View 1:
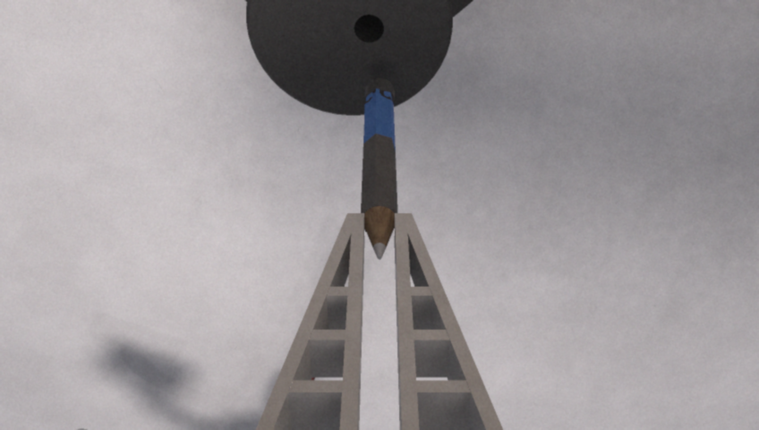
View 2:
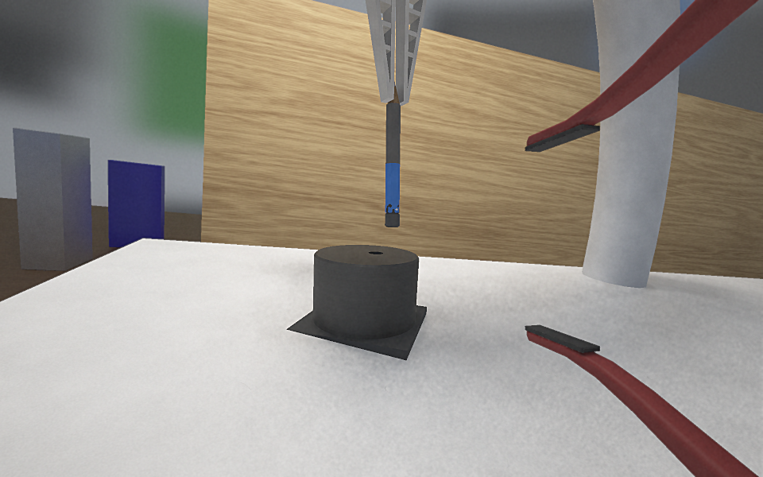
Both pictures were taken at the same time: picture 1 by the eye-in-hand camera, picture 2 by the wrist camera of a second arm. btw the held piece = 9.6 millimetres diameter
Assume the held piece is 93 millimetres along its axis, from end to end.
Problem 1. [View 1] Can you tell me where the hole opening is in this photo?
(369, 28)

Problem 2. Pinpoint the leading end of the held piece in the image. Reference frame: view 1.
(379, 90)

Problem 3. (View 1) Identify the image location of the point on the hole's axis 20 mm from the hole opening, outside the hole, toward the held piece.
(367, 55)

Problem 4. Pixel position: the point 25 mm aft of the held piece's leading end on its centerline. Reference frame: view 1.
(379, 123)

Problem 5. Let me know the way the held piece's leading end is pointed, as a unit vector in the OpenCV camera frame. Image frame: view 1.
[0.00, -0.55, 0.84]

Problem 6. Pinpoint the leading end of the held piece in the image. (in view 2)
(392, 227)

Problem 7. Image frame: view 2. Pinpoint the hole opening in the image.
(375, 252)

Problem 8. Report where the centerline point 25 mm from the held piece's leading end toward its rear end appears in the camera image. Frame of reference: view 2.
(392, 188)

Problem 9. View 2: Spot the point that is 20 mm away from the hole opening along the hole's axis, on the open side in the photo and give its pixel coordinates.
(377, 223)

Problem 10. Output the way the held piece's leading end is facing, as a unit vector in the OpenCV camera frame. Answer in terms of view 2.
[-0.01, 1.00, 0.06]

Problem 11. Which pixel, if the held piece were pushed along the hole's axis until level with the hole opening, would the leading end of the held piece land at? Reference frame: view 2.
(390, 256)

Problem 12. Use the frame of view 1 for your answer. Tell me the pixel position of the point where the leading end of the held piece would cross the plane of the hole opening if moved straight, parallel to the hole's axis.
(380, 63)

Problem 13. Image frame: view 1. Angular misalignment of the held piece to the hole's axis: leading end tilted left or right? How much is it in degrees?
left, 0.5°

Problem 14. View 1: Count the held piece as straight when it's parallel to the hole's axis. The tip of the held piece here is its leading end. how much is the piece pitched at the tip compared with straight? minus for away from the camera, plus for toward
-5.4°

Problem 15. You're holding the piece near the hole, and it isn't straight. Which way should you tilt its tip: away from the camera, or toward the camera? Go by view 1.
toward

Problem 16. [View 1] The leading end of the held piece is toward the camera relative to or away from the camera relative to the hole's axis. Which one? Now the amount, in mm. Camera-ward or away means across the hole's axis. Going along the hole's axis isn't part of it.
away, 12.7 mm

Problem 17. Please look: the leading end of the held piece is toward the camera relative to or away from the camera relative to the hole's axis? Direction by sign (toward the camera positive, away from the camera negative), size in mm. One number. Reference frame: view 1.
-12.7
